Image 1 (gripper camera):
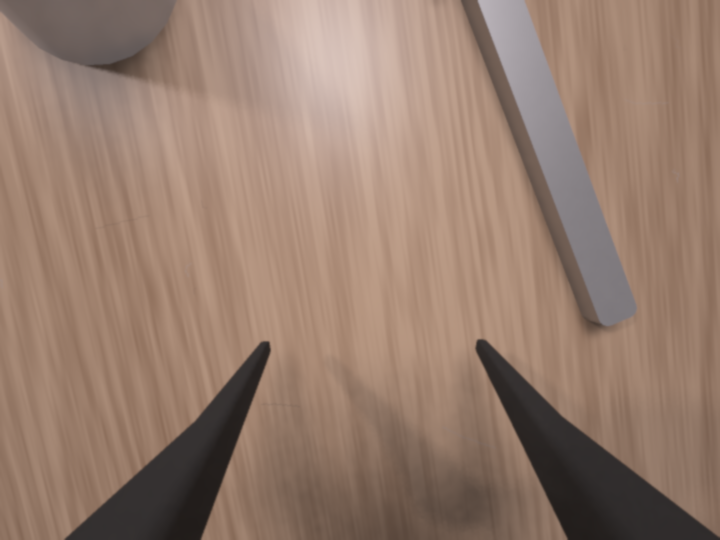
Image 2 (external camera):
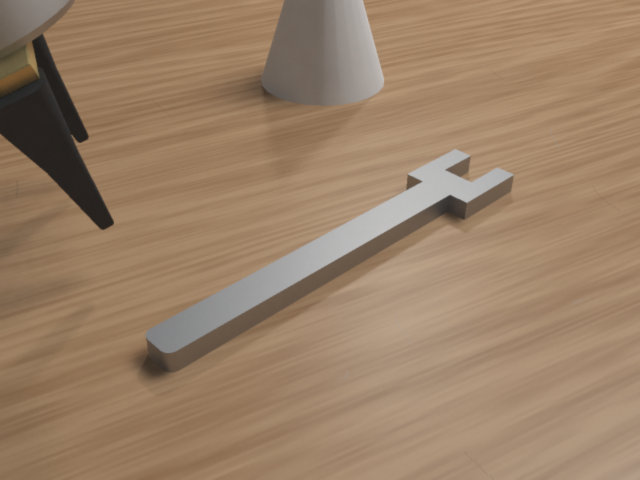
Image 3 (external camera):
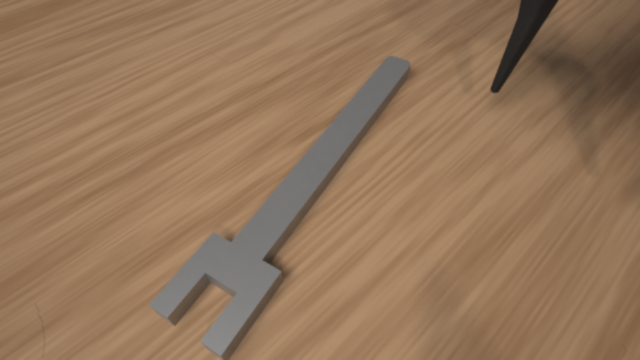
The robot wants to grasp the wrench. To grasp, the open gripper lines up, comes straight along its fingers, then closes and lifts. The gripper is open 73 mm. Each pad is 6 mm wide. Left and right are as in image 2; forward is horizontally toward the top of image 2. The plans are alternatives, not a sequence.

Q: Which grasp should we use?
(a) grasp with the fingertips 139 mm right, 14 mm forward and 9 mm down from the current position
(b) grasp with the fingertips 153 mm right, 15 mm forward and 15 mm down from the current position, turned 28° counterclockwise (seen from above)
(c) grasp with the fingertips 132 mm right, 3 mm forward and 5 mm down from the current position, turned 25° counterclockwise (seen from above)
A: (b)

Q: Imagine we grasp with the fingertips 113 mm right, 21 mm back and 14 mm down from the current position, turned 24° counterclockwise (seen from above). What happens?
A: It's held firmly, and lifts cleanly.

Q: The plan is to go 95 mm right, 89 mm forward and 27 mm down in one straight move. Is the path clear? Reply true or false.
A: false

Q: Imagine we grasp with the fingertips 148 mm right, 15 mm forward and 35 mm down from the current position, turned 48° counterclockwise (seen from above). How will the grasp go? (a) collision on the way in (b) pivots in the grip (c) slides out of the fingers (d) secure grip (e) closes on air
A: a

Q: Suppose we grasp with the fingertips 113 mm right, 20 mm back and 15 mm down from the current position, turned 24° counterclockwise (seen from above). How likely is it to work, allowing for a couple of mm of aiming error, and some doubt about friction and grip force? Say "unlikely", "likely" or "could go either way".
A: likely
